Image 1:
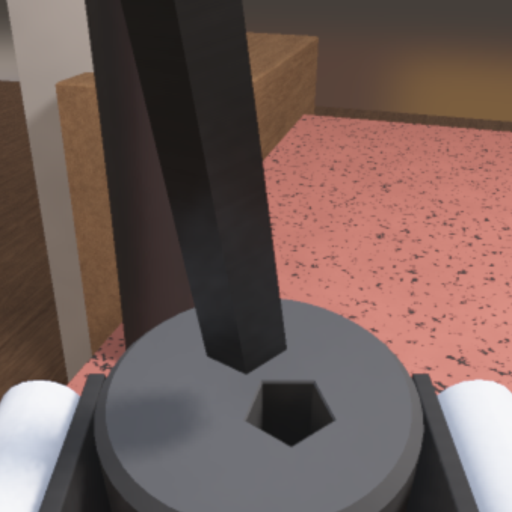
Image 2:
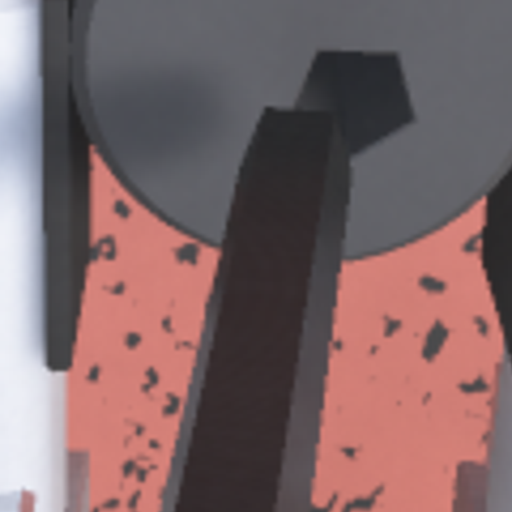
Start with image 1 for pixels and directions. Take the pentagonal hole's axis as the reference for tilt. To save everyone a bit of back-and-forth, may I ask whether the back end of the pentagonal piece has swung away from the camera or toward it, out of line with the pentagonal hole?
Toward
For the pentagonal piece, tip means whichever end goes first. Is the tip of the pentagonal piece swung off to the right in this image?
Yes.
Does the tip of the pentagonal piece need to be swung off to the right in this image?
No.
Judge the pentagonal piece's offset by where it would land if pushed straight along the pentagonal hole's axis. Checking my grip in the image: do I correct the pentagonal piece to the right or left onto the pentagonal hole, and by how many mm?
Right, 4.2 mm
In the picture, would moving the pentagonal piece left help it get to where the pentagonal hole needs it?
No
